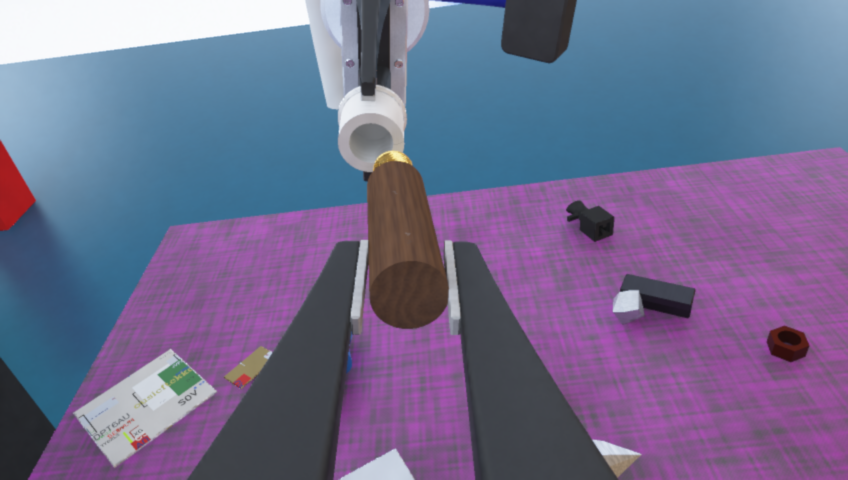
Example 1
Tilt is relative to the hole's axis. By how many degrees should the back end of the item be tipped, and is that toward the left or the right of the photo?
2°, toward the left.

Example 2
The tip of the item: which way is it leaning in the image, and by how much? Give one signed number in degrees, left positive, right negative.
2°

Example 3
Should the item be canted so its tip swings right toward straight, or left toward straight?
Right

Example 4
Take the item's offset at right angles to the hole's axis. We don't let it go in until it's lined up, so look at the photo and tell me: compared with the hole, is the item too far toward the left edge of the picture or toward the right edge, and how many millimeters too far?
Toward the right edge, 9 mm

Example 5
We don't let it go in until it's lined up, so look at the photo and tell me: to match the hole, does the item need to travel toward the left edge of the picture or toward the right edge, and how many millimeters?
Toward the left edge, 9 mm

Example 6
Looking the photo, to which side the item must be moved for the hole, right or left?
Left

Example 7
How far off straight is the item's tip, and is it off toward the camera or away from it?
10°, away from the camera

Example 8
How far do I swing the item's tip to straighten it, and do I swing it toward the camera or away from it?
10°, toward the camera

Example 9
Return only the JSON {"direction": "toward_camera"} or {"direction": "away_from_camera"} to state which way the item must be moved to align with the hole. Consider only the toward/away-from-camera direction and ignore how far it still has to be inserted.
{"direction": "toward_camera"}
